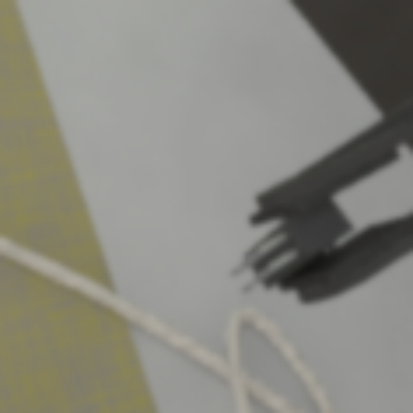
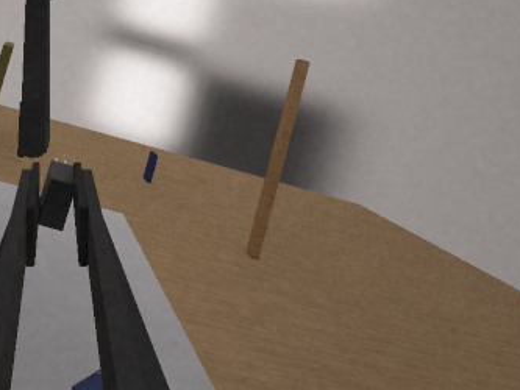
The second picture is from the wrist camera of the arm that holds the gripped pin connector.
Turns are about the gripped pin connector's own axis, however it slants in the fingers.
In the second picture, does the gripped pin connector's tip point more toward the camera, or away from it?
away

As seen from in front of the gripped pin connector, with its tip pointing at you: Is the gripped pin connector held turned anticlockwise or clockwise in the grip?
anticlockwise
